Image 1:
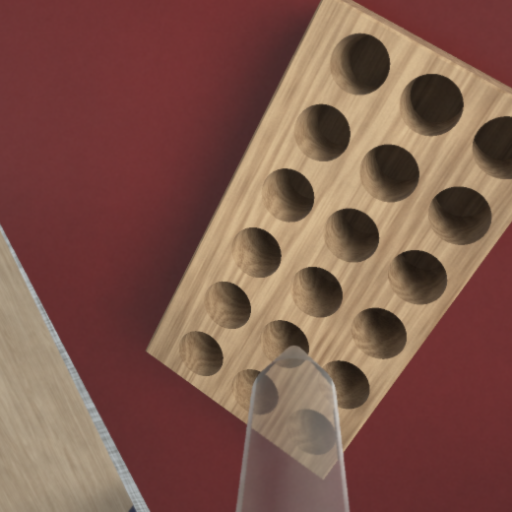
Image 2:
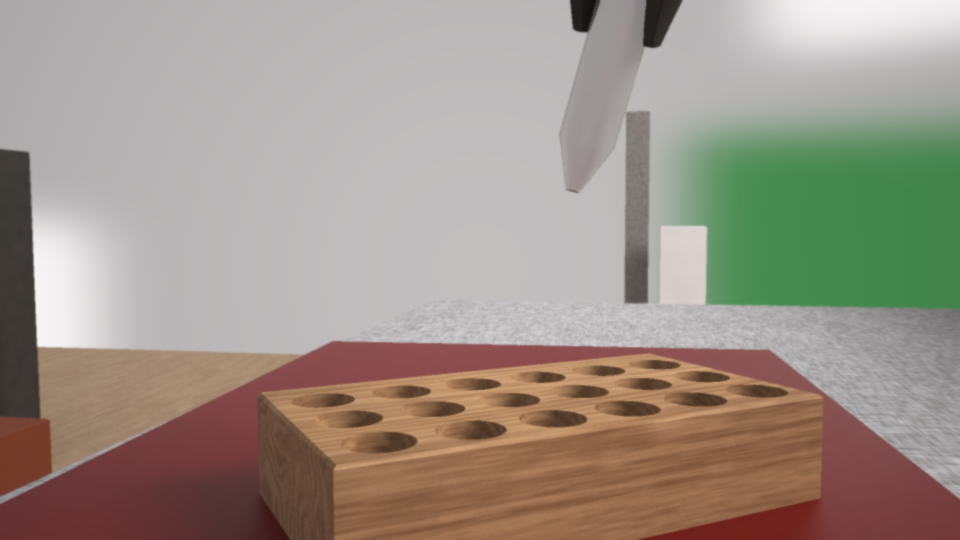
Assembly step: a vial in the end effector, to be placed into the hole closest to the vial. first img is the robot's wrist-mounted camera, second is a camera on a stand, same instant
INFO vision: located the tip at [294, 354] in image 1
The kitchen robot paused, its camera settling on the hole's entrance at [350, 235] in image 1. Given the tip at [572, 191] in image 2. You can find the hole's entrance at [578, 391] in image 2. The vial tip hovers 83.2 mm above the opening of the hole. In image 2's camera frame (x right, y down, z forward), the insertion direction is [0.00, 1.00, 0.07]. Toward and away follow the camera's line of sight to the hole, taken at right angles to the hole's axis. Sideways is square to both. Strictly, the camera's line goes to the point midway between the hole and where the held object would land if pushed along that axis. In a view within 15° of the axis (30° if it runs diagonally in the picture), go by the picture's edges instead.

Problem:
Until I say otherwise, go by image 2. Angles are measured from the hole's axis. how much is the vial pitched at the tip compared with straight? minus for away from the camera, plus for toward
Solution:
-8°
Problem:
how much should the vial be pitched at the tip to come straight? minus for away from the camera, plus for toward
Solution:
+8°
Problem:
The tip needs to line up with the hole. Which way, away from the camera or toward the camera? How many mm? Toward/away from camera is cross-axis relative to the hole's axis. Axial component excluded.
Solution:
away, 7.6 mm
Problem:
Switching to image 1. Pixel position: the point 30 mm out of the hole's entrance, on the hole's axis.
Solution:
[334, 261]
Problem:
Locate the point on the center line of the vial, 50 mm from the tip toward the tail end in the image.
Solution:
[292, 484]
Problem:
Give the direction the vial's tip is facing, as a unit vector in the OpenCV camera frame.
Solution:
[0.00, -0.21, 0.98]
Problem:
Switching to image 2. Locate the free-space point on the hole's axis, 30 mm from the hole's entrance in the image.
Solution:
[579, 320]
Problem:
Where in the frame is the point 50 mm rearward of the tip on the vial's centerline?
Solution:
[608, 66]
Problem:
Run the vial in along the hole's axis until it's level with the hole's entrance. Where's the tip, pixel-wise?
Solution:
[571, 395]
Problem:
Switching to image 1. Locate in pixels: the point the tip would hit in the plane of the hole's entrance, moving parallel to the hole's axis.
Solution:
[352, 253]
